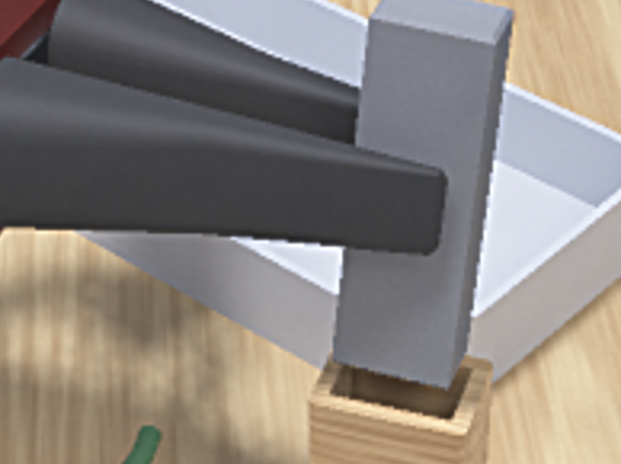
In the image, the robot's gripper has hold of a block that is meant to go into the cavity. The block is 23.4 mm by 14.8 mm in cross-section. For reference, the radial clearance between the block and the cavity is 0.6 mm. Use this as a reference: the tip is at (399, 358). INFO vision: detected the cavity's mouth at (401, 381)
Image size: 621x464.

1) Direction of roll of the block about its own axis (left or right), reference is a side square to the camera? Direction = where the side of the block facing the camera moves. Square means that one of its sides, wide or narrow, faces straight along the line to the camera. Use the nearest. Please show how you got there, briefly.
Across its tip, its midline runs from (346, 345) to (452, 372)
Square to the camera, that would run from (344, 351) to (454, 366)
So it's rolled about 12° left
Final answer: Left
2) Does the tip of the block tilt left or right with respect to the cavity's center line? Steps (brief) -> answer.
Tip at (399, 358)
50 mm back along its center line: (427, 133)
If it were straight, that would be at (405, 150)
The difference has a component of 21.9 px right
At about 5.45 px/mm, that's 21.9 / 5.45 = 4.0 mm
Its upper end leans asin(4.0 / 50) = 5° that way, so its tip points left
Final answer: Left
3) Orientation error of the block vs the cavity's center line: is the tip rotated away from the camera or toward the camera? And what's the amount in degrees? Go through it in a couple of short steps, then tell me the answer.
If it were straight, the block would be seen about 49° from end-on
It's seen about 57° from end-on
Its upper end leans 57 - 49 = 8° away from the camera, so its tip points toward the camera
Final answer: Toward, 8°
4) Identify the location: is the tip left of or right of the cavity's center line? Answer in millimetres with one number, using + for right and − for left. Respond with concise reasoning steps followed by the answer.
Tip at (399, 358), cavity at (401, 381)
Gap along the axis ≈ 5.1 mm
Pushed straight in, it lands at (398, 378)
Its miss has a component of 3.1 px left
Scale that way ≈ 5.13 px/mm
Offset = 3.1 / 5.13 = 0.6 mm
Final answer: -0.6
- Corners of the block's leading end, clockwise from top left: (355, 329), (460, 355), (444, 389), (337, 362)
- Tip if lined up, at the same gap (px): (402, 361)
